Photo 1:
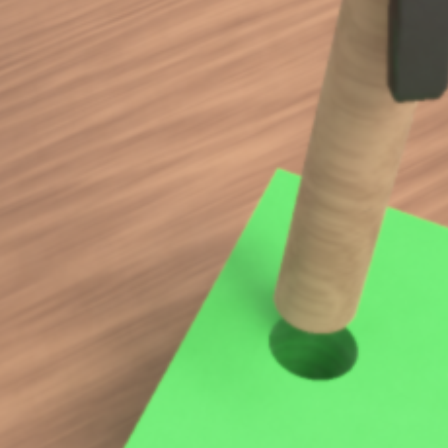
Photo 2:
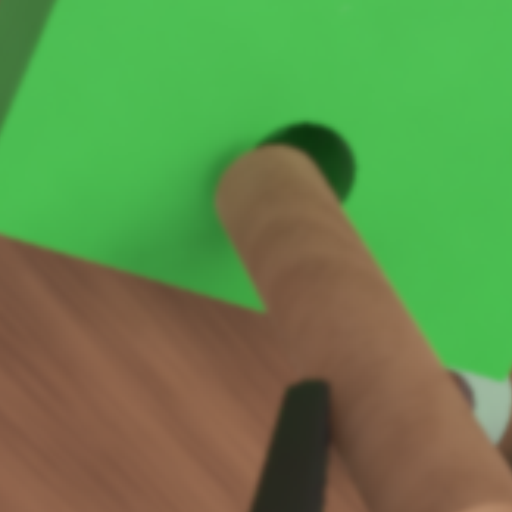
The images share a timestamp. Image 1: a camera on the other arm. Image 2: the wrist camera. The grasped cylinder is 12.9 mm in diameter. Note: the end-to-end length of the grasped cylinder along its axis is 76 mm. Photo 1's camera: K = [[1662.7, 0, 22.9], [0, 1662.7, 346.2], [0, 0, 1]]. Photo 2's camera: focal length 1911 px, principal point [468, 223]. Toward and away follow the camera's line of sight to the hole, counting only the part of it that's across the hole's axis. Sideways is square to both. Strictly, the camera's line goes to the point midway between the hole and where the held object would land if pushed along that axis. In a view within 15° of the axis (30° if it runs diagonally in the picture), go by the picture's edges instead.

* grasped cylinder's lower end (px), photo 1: [315, 301]
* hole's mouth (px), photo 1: [313, 345]
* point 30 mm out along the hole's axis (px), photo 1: [352, 208]
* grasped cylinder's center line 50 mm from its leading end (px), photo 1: [380, 51]
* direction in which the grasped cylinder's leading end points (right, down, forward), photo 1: [-0.04, 0.64, 0.77]
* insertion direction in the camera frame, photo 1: [-0.05, 0.65, 0.76]
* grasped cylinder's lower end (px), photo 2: [269, 196]
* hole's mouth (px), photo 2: [300, 175]
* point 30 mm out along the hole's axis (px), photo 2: [367, 285]
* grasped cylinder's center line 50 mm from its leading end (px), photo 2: [393, 413]
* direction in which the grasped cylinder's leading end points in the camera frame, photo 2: [-0.32, -0.43, 0.84]
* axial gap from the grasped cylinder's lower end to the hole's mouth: 4.9 mm
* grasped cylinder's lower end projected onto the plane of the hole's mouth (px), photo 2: [260, 179]
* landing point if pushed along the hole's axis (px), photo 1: [309, 322]
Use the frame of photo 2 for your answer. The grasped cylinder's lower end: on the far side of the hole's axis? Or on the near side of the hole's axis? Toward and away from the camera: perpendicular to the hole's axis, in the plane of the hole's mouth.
near side
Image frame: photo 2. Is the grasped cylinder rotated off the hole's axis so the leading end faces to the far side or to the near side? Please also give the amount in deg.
near side, 1°
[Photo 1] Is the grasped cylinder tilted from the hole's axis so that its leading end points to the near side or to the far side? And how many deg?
far side, 1°
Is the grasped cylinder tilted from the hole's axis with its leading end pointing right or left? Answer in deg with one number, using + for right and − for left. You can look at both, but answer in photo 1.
1
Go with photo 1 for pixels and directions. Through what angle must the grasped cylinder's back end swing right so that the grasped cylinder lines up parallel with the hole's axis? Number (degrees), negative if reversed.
1
